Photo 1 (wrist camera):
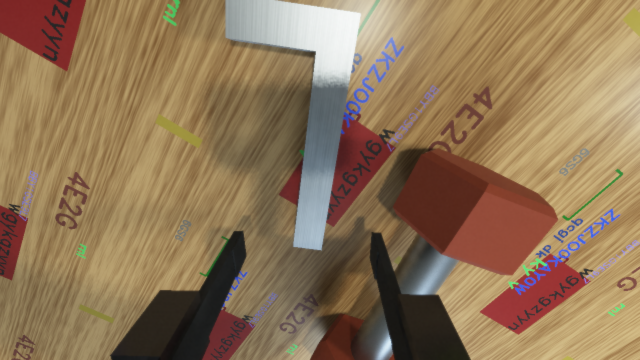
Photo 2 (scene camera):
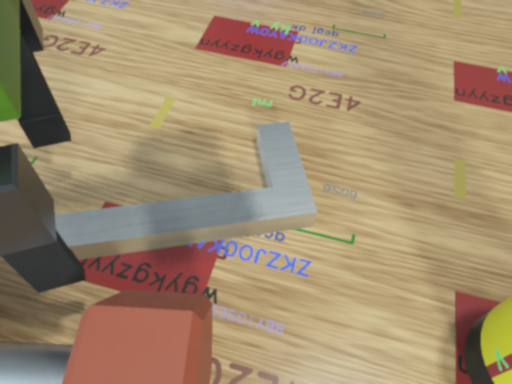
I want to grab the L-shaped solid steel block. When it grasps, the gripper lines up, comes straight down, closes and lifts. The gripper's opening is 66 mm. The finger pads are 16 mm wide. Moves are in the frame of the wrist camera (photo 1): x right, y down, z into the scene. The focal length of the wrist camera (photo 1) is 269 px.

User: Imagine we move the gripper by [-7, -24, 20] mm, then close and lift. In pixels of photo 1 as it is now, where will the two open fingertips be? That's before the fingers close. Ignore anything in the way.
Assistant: [243, 195] and [352, 196]

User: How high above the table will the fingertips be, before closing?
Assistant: 5 mm

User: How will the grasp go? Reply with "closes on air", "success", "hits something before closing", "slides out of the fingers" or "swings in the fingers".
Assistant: success
